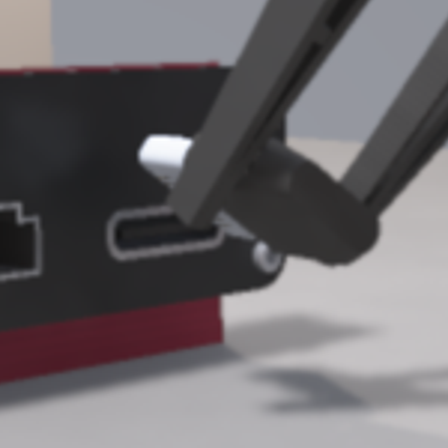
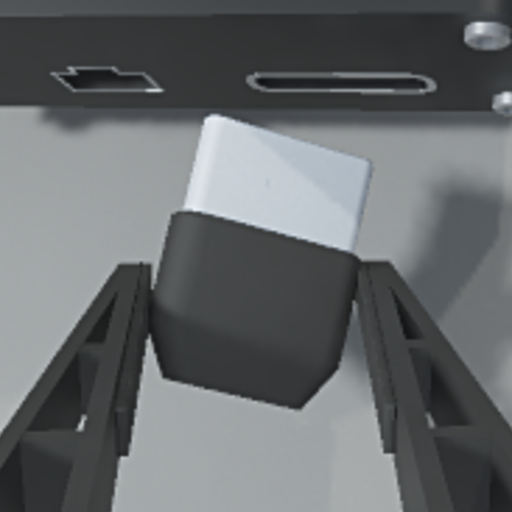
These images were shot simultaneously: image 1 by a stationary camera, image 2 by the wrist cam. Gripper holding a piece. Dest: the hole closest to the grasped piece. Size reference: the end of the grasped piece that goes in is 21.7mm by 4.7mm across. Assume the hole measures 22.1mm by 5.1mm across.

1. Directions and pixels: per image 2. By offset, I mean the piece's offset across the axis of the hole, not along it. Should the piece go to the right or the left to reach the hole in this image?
The right
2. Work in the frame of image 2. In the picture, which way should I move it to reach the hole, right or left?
right
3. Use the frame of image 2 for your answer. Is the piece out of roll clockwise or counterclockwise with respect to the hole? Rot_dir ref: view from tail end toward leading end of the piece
Clockwise
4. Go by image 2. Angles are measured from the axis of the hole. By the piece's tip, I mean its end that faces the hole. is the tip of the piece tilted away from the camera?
no
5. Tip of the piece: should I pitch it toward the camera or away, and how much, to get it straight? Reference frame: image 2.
Away, 4°
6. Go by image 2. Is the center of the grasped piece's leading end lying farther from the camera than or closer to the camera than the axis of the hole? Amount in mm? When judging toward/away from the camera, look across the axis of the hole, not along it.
Closer, 6 mm
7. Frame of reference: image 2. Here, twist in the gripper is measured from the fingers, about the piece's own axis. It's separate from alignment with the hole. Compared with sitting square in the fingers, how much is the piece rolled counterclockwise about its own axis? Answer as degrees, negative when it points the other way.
-19
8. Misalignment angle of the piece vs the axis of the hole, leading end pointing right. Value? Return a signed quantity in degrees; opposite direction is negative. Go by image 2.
8
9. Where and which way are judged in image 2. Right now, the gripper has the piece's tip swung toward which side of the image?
Right
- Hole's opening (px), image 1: (168, 229)
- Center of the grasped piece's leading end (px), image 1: (193, 186)
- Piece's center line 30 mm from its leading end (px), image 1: (327, 206)
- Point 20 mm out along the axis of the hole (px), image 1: (263, 238)
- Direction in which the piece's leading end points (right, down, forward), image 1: [-0.51, -0.15, 0.85]
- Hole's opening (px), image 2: (340, 83)
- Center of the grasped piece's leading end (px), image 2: (291, 140)
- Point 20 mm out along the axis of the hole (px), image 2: (326, 237)
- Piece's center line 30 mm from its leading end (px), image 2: (235, 380)
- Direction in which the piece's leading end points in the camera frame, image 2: [0.22, -0.97, 0.09]
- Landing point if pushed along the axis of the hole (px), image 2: (298, 64)
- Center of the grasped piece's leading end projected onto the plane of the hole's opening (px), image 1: (149, 184)
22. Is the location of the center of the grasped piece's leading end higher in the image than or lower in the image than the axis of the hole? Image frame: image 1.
Higher
